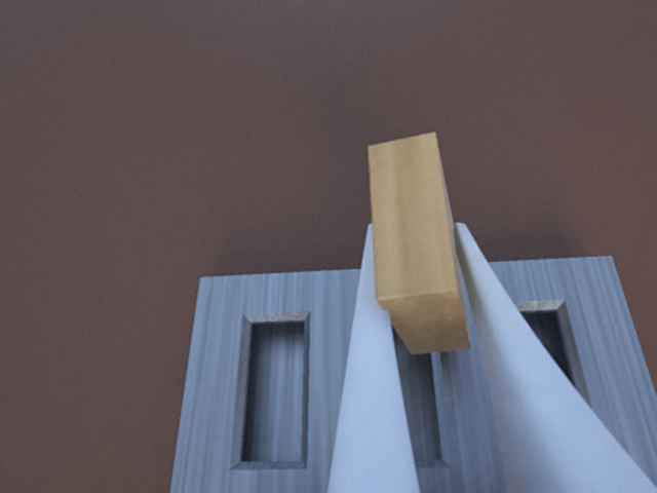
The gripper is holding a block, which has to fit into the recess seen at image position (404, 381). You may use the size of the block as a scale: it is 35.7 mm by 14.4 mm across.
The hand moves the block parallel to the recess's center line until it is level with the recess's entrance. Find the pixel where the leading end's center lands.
(430, 298)

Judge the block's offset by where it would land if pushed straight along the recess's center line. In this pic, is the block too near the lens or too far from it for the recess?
Too far

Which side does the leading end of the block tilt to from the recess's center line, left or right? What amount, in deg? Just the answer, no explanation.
11° right

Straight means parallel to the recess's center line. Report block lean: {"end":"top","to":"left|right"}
{"end":"top","to":"left"}

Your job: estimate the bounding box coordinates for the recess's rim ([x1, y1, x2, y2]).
[370, 312, 443, 459]

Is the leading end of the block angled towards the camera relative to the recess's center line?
no

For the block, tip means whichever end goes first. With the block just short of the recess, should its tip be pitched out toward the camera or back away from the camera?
Out toward the camera

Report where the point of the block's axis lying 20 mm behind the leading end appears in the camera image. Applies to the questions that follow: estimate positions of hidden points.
(421, 251)

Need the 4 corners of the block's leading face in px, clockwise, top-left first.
(401, 230), (453, 221), (471, 349), (411, 354)

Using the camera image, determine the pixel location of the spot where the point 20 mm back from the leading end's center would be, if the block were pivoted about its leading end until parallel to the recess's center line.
(439, 248)

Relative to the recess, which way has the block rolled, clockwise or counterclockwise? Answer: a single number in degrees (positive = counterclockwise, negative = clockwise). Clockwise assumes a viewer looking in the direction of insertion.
0

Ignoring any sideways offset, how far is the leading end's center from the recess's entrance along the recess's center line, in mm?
Can't tell exactly from nearly end-on: about 2 to 16 mm. A look from the side would help.

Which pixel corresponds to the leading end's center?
(433, 284)

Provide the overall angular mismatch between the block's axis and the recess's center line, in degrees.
12
